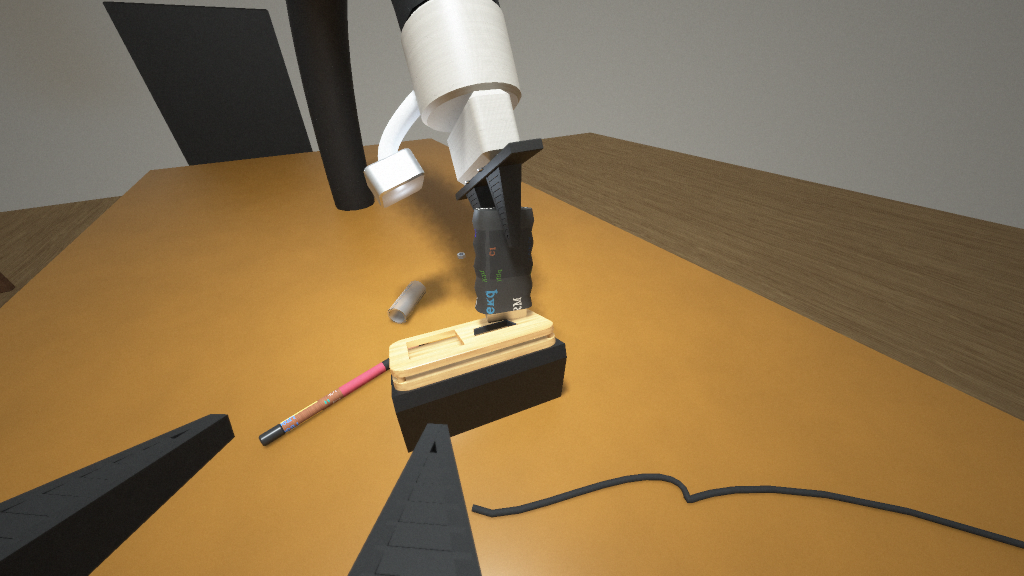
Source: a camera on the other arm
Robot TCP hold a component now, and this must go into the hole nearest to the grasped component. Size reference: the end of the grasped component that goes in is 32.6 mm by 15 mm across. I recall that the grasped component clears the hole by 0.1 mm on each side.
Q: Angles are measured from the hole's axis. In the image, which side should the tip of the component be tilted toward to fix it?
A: Right
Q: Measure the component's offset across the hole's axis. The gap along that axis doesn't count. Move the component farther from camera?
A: No
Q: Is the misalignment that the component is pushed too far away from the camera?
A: Yes
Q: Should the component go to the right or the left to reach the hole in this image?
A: The left
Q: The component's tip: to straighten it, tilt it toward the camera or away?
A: Toward, by 7°.
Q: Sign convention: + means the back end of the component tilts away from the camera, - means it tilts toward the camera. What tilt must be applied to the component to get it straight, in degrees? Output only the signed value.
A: +7
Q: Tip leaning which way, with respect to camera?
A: Away from the camera.
